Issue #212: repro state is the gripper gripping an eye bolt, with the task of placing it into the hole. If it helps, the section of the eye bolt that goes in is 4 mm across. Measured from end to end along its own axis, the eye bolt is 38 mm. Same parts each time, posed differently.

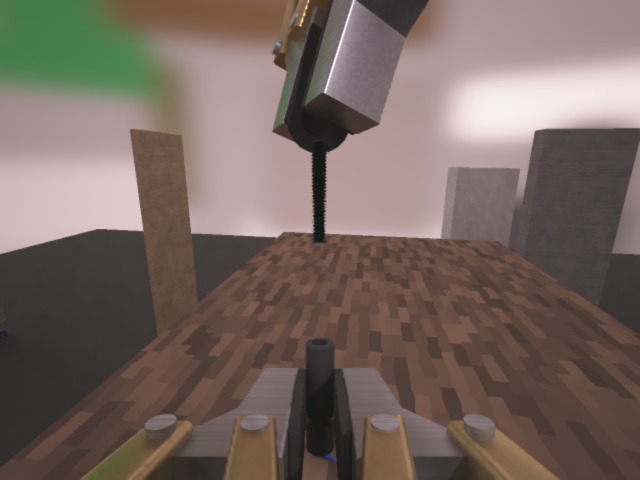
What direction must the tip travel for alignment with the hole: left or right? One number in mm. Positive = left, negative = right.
-0.1
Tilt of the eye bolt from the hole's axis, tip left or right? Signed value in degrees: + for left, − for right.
0.1
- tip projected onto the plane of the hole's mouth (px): (319, 342)

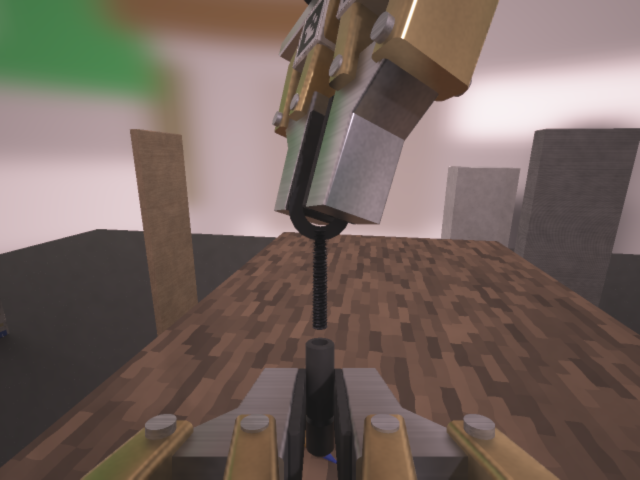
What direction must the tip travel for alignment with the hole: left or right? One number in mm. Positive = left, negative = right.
0.0
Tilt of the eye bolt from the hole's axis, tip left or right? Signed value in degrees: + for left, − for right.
0.4
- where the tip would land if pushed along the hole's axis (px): (319, 342)

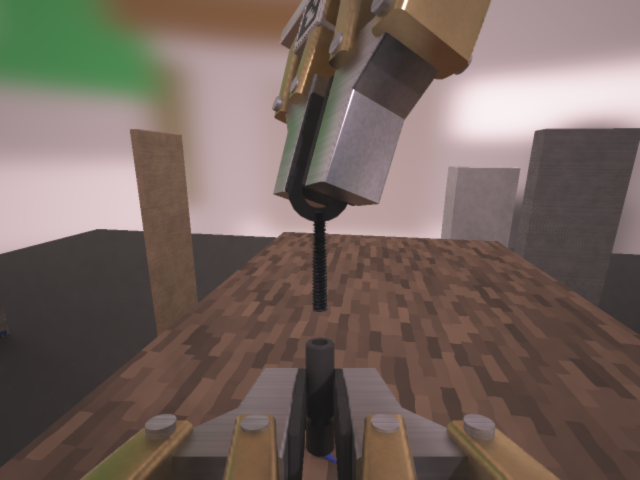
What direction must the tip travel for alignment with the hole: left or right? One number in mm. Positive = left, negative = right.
0.0
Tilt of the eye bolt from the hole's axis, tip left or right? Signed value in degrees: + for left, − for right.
0.0
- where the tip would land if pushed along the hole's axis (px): (319, 342)
